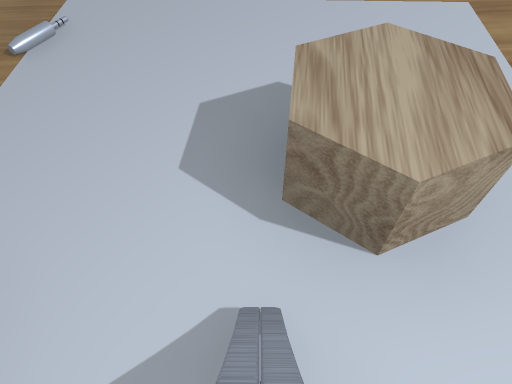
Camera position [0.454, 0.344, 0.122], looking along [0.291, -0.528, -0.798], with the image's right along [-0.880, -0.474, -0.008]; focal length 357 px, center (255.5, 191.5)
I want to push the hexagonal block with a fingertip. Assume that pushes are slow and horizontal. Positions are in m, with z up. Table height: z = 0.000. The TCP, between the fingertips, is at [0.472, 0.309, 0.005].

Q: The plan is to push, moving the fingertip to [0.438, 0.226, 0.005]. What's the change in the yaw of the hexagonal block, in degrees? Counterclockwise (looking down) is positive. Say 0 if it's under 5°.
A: 40

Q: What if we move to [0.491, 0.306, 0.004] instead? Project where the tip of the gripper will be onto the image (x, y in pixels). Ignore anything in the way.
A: [218, 280]

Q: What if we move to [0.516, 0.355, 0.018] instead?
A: [35, 371]

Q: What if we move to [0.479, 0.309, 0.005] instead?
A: [242, 301]
